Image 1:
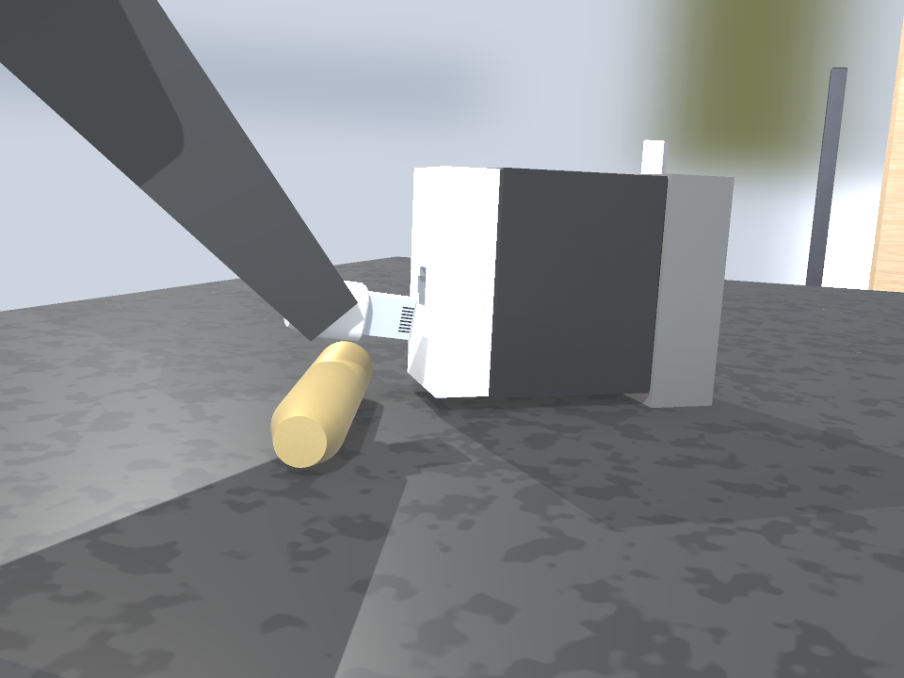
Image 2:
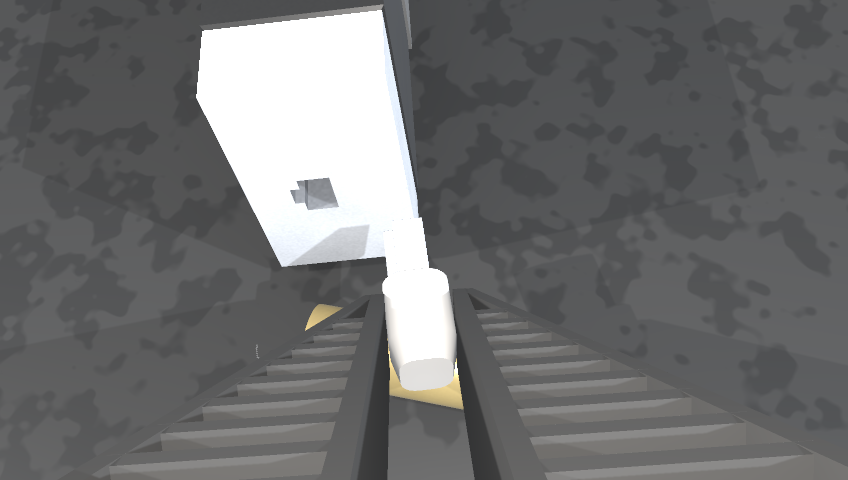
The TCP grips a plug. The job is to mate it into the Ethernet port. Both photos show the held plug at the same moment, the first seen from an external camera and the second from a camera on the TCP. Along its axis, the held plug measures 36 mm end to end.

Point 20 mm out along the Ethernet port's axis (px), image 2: (318, 273)

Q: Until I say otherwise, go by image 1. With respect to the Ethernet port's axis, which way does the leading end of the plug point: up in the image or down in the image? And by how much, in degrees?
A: Down, 7 degrees

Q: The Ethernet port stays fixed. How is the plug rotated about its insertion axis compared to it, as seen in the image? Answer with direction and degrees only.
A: clockwise 4 degrees

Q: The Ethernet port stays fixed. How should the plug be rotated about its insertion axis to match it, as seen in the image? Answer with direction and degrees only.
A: counterclockwise 4 degrees

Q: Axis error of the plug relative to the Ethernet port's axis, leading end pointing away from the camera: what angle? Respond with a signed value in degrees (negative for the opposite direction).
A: 5

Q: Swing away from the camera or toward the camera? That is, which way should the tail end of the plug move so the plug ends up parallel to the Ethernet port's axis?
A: Away
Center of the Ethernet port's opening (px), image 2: (318, 194)
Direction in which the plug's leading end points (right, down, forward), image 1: [0.92, 0.11, 0.37]
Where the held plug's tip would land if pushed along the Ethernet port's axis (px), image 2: (405, 202)
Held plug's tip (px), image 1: (410, 318)
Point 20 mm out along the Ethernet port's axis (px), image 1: (359, 285)
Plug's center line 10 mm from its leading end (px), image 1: (377, 314)
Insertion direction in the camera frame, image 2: [-0.06, -0.86, 0.50]
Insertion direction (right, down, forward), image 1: [0.96, -0.01, 0.29]
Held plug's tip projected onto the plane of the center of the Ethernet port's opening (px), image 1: (437, 318)
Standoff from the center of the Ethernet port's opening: 8.4 mm
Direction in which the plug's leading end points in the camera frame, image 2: [-0.12, -0.78, 0.61]
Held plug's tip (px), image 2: (407, 234)
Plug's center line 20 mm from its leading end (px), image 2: (417, 309)
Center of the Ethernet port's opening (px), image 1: (422, 286)

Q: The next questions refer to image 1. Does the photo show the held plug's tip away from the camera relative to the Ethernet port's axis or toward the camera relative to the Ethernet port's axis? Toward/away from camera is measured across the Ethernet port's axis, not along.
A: Toward

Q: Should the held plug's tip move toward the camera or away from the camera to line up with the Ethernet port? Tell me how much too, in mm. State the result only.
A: Away, 17.7 mm

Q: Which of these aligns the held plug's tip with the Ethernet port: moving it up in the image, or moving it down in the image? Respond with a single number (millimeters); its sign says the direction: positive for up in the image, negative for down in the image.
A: 9.8

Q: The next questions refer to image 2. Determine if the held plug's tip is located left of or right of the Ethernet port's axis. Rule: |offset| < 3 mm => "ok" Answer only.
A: Right

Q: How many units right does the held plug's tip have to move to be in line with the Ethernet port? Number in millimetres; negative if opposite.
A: -19.7
